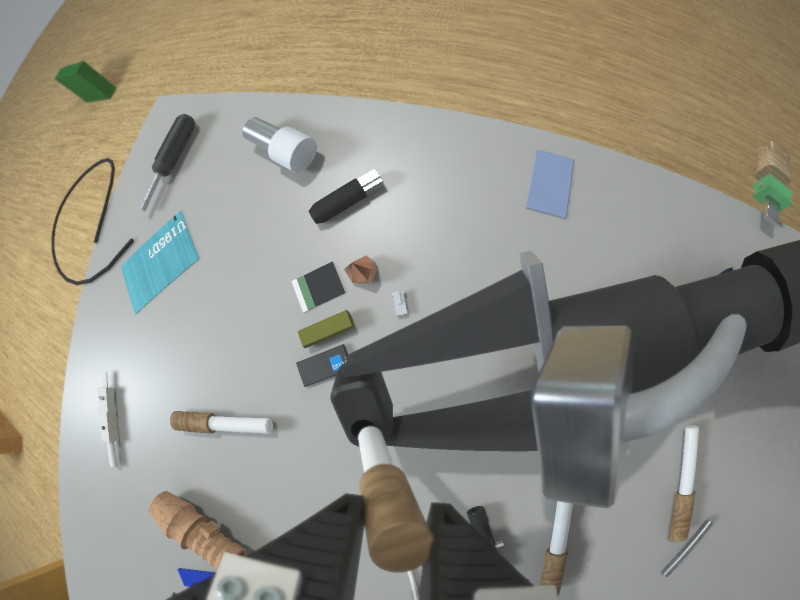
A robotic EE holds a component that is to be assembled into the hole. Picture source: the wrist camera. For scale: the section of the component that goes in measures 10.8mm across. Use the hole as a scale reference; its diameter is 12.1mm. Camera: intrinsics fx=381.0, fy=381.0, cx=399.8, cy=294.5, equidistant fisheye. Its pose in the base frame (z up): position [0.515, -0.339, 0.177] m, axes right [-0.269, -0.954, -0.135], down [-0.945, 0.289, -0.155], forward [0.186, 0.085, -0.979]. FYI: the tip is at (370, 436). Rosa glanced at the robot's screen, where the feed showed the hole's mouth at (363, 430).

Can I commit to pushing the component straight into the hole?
No. Swing the component's rear end 6 degrees to the left and 21 degrees further from the camera, pivoting on its tip. Move the component 3 mm to the left and 1 mm nearer to the camera. Then slide it straight in.
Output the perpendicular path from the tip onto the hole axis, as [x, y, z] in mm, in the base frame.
[2.0, 2.5, 1.1]
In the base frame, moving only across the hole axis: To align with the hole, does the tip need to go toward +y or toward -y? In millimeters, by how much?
+y, 3 mm
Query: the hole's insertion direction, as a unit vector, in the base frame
[0.46, 0.00, -0.89]
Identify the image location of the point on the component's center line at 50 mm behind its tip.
(383, 484)
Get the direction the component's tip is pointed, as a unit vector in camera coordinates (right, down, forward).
[-0.16, 0.04, 0.99]
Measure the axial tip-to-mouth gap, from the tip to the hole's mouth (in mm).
3 mm
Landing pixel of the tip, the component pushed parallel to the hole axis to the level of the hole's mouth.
(370, 432)
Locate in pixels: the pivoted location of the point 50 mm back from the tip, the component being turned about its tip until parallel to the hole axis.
(362, 522)
